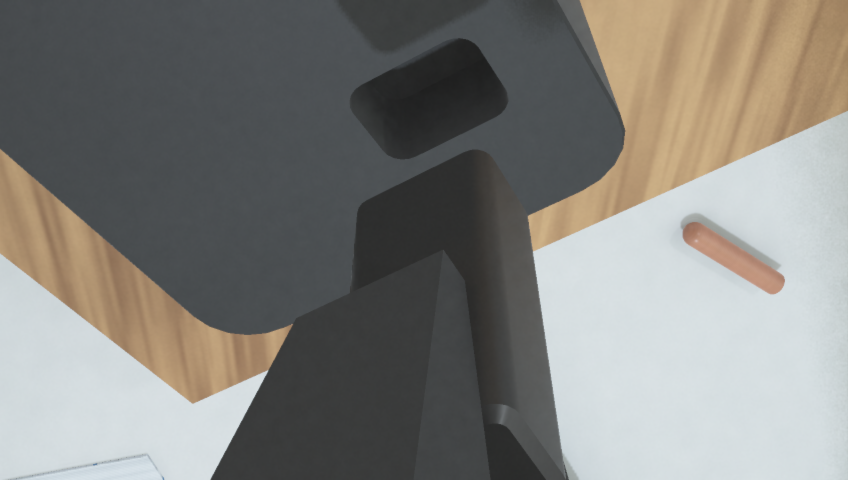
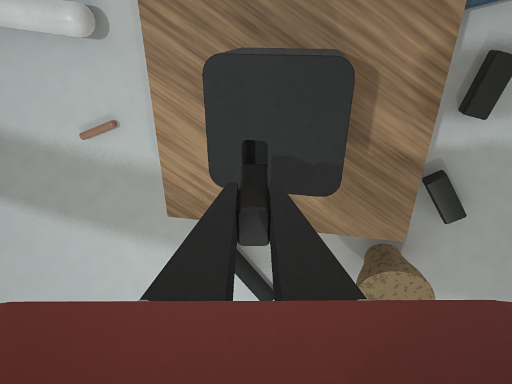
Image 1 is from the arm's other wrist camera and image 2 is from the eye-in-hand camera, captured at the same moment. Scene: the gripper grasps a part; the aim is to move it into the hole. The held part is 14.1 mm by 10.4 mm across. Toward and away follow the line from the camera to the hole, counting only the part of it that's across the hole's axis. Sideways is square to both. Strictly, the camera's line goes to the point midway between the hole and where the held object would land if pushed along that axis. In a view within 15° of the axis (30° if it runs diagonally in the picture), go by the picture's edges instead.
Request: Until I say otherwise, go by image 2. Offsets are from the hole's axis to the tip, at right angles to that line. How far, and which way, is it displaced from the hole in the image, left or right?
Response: 4 mm right
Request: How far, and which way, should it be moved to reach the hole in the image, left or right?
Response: 4 mm left
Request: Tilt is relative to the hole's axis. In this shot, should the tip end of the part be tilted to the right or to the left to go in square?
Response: It should be tilted to the right.
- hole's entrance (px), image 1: [429, 101]
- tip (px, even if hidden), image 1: [442, 212]
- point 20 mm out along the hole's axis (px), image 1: [448, 225]
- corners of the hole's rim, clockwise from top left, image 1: [339, 96], [467, 29], [516, 106], [395, 166]
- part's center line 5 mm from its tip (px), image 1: [443, 242]
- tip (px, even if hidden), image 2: [253, 180]
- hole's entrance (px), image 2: [254, 157]
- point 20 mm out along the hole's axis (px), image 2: [245, 174]
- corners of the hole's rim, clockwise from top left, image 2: [241, 139], [268, 141], [267, 174], [242, 172]
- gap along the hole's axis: 22 mm
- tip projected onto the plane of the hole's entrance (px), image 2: [262, 160]
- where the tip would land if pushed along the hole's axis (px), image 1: [421, 73]
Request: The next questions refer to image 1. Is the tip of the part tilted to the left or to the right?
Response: The tip is tilted to the right.
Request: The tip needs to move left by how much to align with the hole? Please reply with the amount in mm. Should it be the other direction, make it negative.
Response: 0
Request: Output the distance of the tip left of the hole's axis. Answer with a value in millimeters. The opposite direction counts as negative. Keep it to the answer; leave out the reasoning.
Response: 0
